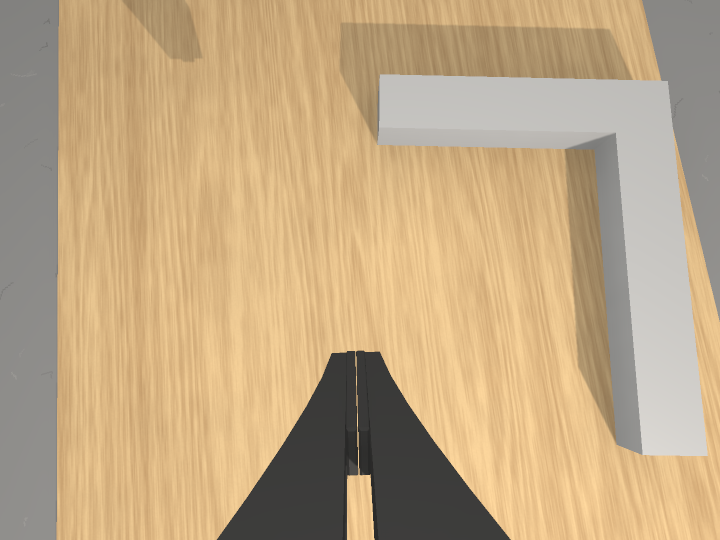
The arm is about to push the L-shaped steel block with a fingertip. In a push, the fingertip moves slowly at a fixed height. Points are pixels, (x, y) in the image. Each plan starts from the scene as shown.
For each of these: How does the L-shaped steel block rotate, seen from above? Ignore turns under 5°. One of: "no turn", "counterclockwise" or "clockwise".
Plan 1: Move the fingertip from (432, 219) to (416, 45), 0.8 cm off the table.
clockwise
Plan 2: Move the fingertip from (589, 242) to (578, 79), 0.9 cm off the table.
no turn
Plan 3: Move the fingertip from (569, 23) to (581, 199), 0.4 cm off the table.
no turn
